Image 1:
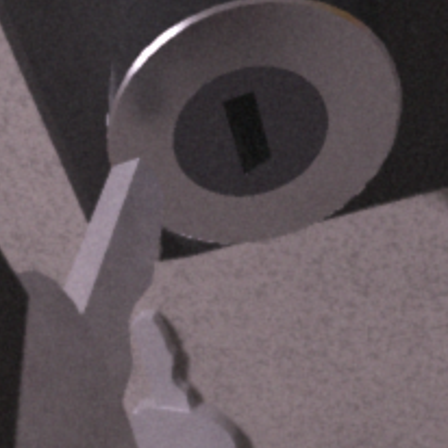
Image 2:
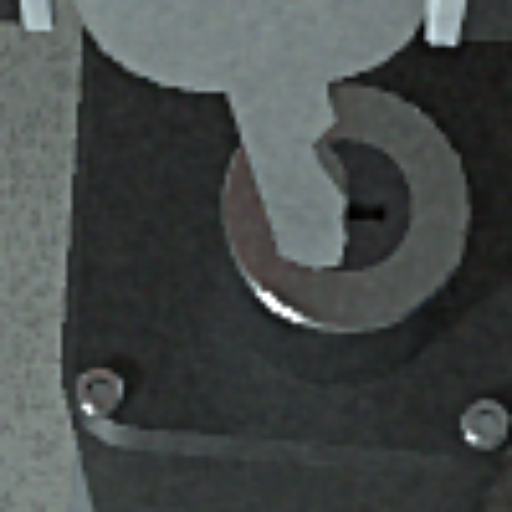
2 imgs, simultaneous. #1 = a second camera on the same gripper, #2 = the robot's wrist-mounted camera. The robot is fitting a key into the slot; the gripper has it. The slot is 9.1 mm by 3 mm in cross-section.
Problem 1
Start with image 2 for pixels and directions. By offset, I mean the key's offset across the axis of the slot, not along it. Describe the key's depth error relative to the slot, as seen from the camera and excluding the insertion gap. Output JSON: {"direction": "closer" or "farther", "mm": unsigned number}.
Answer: {"direction": "closer", "mm": 9.8}
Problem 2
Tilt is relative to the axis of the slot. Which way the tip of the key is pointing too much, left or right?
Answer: It points too much to the right.
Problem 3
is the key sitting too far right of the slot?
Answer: no
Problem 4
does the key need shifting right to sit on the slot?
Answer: yes
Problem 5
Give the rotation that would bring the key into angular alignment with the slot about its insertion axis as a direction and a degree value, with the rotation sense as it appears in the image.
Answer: clockwise 3.1 deg
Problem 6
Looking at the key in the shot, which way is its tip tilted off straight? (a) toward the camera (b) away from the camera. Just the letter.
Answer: b
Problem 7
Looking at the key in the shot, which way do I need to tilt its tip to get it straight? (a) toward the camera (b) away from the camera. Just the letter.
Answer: a
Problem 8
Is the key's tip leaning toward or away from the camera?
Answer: It's leaning away from the camera.
